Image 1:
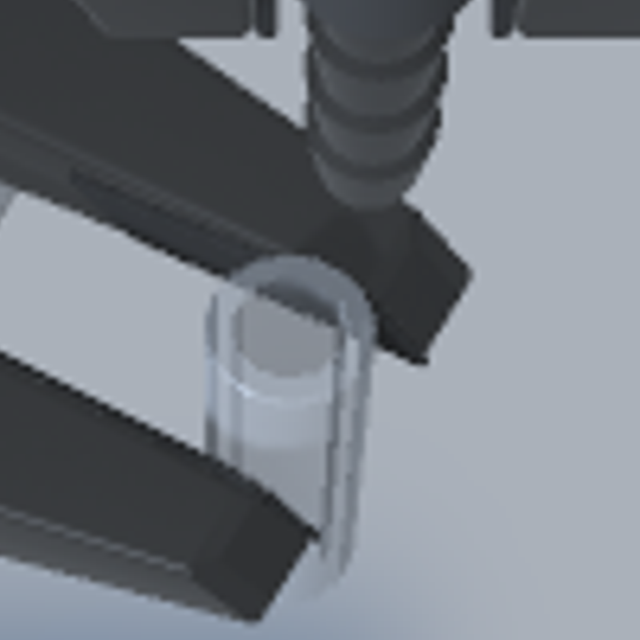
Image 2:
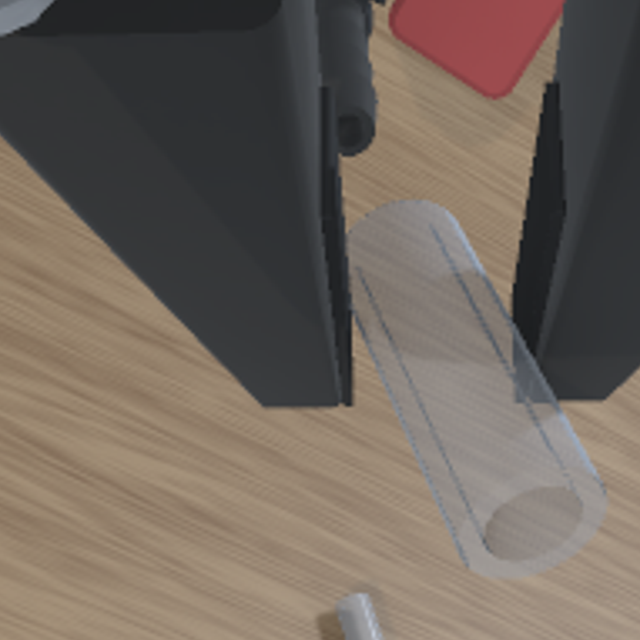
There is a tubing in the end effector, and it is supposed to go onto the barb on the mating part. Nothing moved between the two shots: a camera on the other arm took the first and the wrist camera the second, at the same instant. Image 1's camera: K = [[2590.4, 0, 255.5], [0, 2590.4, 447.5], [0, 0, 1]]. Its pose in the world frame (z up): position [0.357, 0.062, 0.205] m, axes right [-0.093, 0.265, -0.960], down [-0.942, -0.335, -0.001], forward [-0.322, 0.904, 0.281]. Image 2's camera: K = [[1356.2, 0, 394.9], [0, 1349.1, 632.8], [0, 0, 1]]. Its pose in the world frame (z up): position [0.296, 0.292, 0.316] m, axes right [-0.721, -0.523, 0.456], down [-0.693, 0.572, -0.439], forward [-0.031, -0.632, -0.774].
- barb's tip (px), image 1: (369, 160)
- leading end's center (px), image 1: (290, 327)
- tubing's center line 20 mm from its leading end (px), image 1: (283, 473)
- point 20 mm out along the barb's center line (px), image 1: (361, 281)
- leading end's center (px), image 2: (398, 255)
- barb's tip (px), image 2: (348, 131)
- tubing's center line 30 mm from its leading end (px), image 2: (532, 523)
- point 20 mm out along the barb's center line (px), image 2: (362, 240)
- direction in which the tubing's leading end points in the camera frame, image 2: [-0.29, -0.75, 0.59]
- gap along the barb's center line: 28 mm
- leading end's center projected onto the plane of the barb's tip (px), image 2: (372, 95)
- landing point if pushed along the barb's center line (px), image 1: (287, 165)

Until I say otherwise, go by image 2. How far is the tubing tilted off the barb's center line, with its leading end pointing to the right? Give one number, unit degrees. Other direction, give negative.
-11

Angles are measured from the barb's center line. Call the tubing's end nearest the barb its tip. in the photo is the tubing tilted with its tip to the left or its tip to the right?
left

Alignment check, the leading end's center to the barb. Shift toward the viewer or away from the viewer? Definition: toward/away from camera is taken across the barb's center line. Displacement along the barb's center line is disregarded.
away

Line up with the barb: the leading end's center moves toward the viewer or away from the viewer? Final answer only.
away

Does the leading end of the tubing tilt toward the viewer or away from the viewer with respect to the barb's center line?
toward

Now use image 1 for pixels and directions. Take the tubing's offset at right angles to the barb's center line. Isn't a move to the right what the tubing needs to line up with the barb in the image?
Yes

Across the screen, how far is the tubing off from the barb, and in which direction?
4 mm to the left
